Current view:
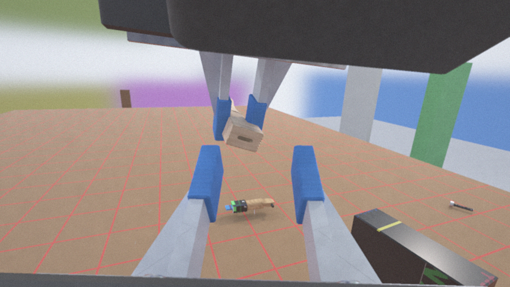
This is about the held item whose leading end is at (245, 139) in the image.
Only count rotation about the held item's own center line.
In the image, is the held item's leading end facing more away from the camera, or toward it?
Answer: Toward
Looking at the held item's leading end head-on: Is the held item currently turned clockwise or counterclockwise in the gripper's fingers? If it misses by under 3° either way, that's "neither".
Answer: Clockwise
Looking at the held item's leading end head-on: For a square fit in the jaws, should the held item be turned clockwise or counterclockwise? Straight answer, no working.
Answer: Counterclockwise
